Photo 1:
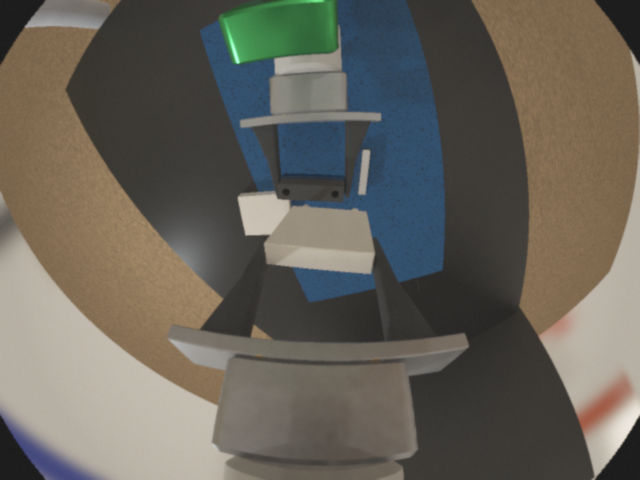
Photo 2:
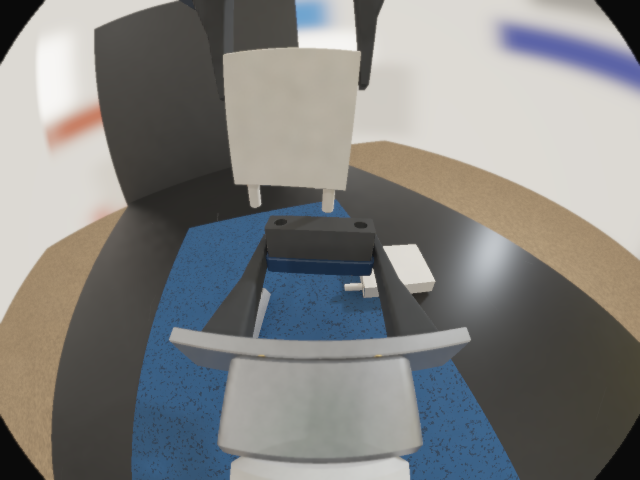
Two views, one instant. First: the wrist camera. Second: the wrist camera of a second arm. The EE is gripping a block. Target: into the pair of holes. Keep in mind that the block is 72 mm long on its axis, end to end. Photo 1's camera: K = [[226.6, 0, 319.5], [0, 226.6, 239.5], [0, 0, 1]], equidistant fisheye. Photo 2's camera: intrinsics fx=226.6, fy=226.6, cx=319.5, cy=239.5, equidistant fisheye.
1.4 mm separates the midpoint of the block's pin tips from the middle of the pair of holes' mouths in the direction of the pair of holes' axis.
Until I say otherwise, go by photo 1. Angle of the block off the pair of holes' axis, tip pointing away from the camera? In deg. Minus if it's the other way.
6
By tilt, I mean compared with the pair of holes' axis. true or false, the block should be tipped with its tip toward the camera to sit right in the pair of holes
true
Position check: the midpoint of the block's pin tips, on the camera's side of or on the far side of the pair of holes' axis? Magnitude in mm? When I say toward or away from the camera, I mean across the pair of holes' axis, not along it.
far side, 9.7 mm
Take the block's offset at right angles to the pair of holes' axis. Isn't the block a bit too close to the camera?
No
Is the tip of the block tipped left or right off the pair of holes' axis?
right
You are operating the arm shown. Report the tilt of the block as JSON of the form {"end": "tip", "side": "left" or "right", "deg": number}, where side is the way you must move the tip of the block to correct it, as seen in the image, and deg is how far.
{"end": "tip", "side": "left", "deg": 4}
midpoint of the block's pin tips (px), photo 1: (330, 209)
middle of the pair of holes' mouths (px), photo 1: (310, 193)
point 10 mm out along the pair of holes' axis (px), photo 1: (308, 198)
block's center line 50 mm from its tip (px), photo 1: (323, 238)
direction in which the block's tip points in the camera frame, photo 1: [0.12, -0.43, 0.89]
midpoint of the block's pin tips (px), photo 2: (290, 207)
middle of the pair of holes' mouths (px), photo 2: (320, 223)
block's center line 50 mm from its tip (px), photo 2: (290, 102)
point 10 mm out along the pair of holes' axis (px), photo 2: (320, 202)
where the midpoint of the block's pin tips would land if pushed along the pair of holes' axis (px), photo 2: (290, 210)
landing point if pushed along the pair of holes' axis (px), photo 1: (330, 208)
